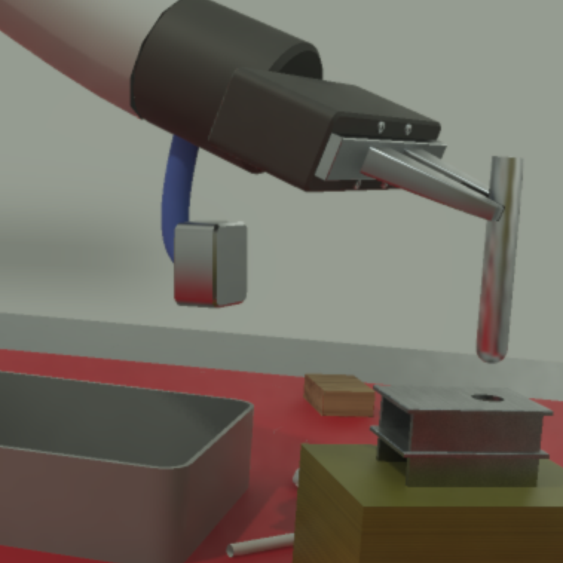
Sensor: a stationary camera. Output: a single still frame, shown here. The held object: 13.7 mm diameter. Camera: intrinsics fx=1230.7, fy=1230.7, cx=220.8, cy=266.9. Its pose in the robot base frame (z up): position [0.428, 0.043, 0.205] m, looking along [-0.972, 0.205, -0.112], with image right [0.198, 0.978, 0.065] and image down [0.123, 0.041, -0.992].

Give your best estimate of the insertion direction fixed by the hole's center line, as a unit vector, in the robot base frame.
[0.00, 0.00, -1.00]
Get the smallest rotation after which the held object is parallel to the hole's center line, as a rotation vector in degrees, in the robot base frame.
[0, 0, 0]
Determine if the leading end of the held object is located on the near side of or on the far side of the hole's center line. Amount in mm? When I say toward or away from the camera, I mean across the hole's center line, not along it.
Hard to tell from this view: somewhere between 5 mm to the near side and 10 mm to the far side. I'd look again from closer, or from another side.
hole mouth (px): [487, 398]
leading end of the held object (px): [490, 363]
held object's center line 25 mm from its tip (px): [495, 306]
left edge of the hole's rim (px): [471, 396]
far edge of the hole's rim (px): [488, 394]
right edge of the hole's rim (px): [504, 399]
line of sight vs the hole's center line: 79°
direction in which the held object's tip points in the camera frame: [-0.06, 0.99, 0.11]
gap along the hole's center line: 15 mm
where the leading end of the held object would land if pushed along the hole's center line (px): [487, 398]
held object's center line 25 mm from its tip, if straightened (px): [495, 306]
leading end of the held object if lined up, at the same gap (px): [490, 363]
